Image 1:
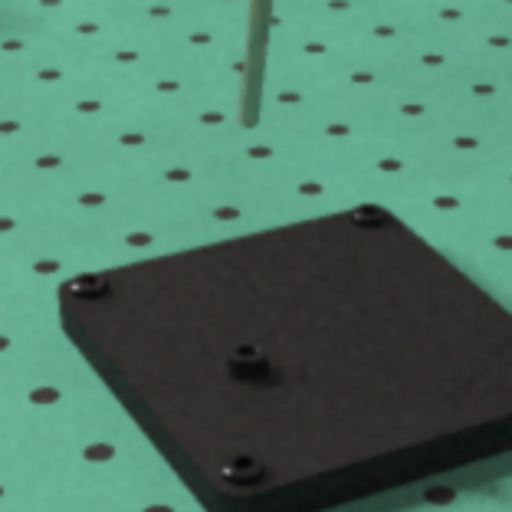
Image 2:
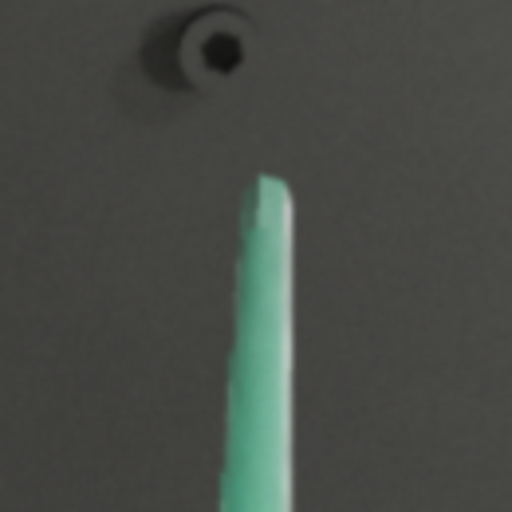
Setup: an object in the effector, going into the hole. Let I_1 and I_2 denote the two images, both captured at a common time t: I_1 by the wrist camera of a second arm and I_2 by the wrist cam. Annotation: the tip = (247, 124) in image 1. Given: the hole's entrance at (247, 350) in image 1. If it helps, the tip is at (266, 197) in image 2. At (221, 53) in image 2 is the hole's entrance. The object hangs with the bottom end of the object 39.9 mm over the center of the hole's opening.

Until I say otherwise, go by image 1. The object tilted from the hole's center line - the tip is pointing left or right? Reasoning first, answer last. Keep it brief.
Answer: Tip at (247, 124)
10 mm back along its center line: (254, 62)
If it were straight, that would be at (245, 63)
The difference has a component of 8.8 px right
At about 6.55 px/mm, that's 8.8 / 6.55 = 1.3 mm
Its back end leans asin(1.3 / 10) = 7° that way, so its tip points left
Answer: Left
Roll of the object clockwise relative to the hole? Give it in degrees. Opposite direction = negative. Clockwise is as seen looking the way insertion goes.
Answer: -2
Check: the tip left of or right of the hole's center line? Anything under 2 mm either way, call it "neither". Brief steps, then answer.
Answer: Tip at (247, 124), hole at (247, 350)
Gap along the axis ≈ 39.9 mm
Pushed straight in, it lands at (253, 342)
Its miss has a component of 5.9 px right
Scale that way ≈ 5.91 px/mm
Offset = 5.9 / 5.91 = 1.0 mm
Answer: neither
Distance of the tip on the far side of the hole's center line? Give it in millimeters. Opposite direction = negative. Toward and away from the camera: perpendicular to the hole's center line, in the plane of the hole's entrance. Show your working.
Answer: Tip at (247, 124), hole at (247, 350)
Gap along the axis ≈ 39.9 mm
Pushed straight in, it lands at (253, 342)
Its miss has a component of 8.4 px away from the camera
Scale that way ≈ 3.14 px/mm
Offset = 8.4 / 3.14 = 2.7 mm
Answer: +2.7
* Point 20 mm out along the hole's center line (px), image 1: (244, 245)
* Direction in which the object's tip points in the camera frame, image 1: [-0.14, 0.80, 0.59]
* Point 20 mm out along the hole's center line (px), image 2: (233, 101)
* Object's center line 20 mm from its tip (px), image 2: (262, 313)
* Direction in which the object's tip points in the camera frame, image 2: [0.06, -0.20, 0.98]
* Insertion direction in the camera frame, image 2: [-0.02, -0.08, 1.00]
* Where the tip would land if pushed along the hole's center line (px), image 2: (236, 83)
